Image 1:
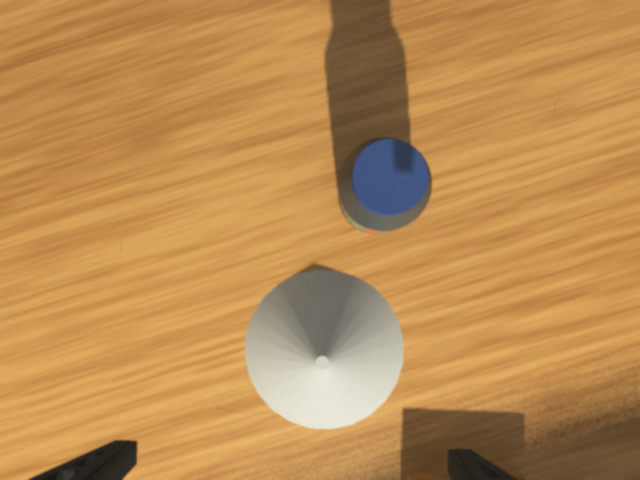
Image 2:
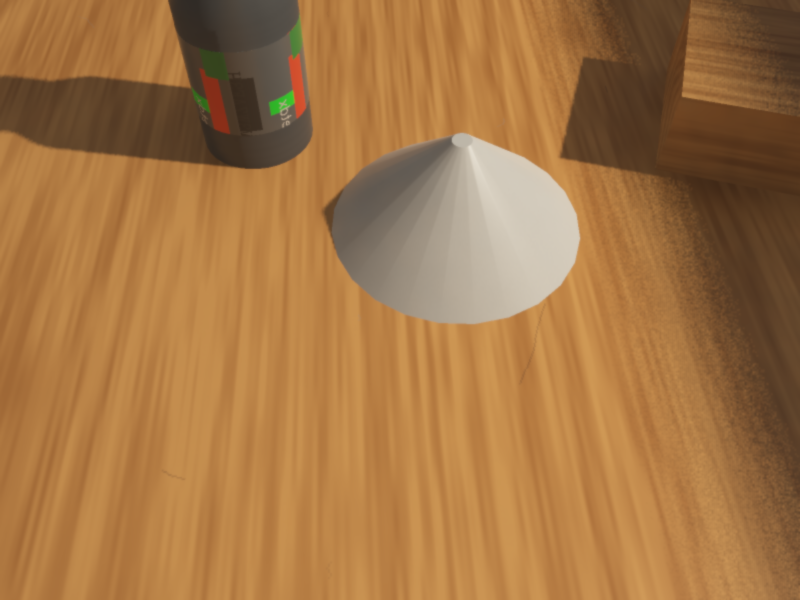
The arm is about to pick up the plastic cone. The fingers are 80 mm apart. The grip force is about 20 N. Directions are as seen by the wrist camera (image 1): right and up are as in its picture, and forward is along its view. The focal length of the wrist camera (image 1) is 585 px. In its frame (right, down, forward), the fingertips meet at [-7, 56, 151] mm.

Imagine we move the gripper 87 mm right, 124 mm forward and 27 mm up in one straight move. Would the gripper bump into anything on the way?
No

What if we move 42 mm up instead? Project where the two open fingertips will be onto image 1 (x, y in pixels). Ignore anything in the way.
[137, 291] and [447, 297]

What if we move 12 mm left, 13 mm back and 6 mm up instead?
[69, 446] and [407, 455]

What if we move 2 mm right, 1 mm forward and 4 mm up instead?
[148, 436] and [455, 444]
